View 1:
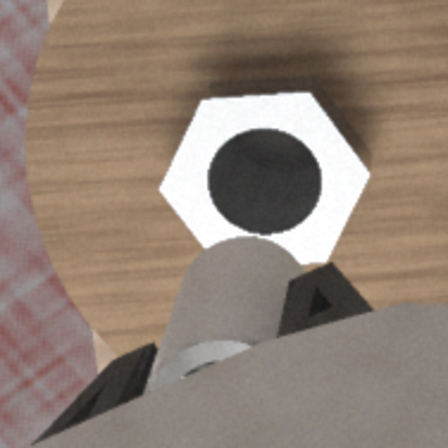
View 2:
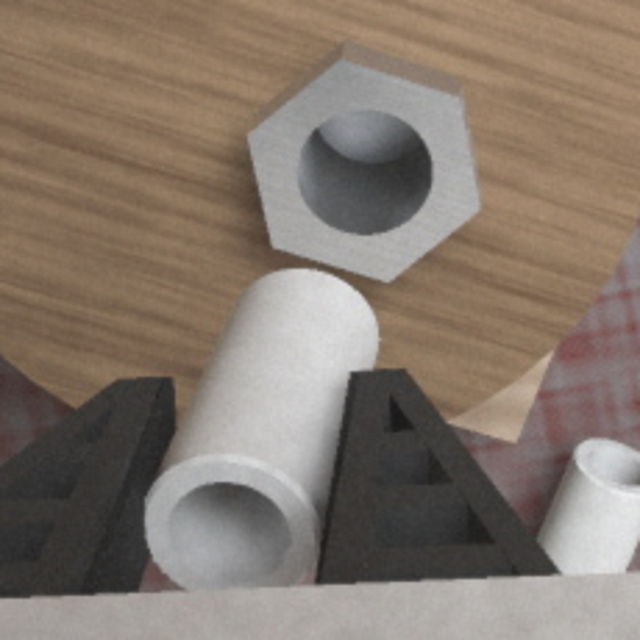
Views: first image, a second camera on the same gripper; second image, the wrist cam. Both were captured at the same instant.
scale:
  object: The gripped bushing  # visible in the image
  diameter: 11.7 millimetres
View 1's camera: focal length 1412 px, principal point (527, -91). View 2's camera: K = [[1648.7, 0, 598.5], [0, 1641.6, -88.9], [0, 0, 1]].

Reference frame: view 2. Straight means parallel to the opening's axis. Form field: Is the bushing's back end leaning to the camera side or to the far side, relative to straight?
The back end leans 6° to the far side.

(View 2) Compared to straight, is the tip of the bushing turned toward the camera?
Yes

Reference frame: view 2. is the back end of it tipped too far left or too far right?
left

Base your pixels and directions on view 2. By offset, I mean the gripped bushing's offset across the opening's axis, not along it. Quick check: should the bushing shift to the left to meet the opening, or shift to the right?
It should shift to the right.

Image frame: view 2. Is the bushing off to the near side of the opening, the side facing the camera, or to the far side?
far
